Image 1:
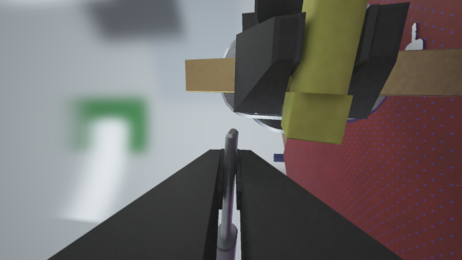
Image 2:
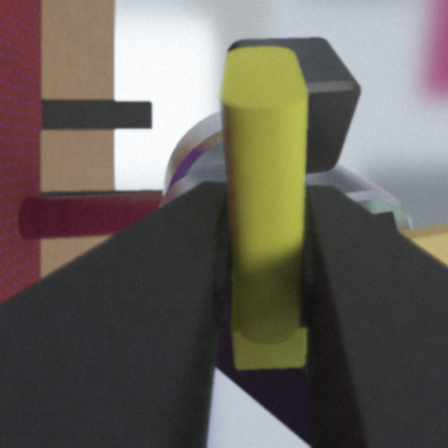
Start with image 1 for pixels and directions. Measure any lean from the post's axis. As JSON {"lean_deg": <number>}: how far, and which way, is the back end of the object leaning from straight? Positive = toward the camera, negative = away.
{"lean_deg": -4}
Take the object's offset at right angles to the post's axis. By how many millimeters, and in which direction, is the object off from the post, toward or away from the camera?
4.7 mm toward the camera
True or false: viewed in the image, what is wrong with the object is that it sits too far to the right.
True
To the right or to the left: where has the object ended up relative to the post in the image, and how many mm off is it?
To the right, 18.2 mm
